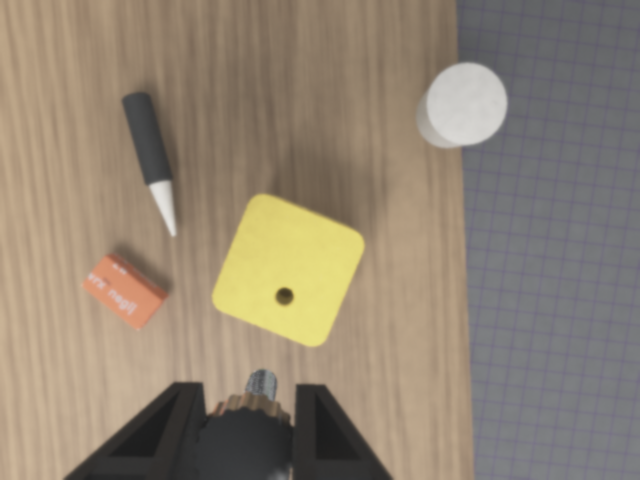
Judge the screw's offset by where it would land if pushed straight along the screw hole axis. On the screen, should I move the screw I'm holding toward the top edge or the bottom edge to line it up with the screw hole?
top
